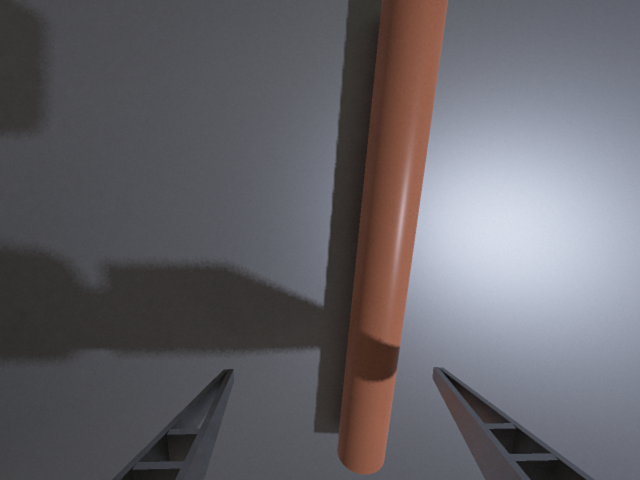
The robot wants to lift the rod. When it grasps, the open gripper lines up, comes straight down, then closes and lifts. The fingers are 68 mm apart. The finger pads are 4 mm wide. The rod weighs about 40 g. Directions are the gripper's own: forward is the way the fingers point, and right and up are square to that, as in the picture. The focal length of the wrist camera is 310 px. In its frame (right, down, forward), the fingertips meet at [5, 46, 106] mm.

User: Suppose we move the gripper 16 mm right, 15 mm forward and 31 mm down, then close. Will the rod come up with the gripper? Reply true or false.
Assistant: true

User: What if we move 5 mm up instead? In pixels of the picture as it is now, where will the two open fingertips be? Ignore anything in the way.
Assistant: [233, 361] and [434, 359]

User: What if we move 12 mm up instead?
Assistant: [232, 341] and [436, 340]
